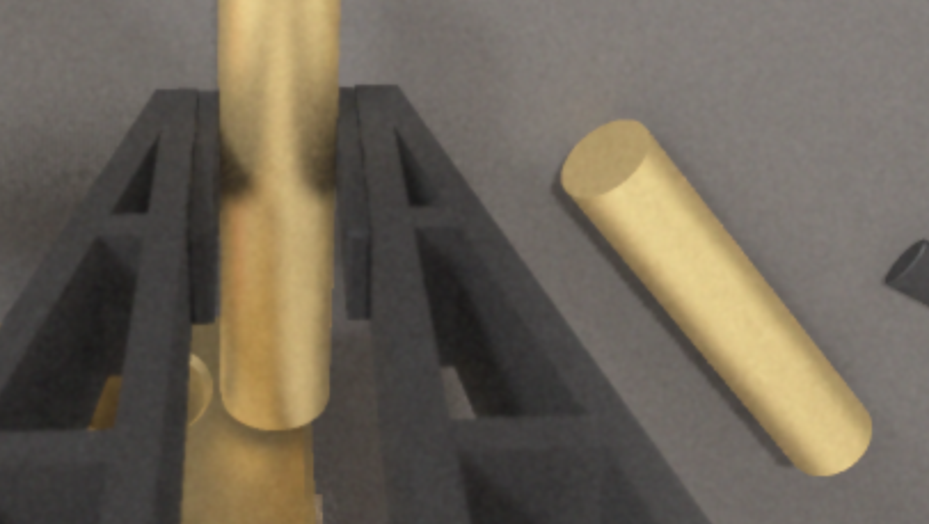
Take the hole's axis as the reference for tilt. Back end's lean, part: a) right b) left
a
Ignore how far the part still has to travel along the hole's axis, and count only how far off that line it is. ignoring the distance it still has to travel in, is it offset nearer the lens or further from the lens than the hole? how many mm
nearer the lens, 3.1 mm
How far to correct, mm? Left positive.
14.6 mm
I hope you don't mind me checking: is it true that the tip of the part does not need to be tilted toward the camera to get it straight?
Yes
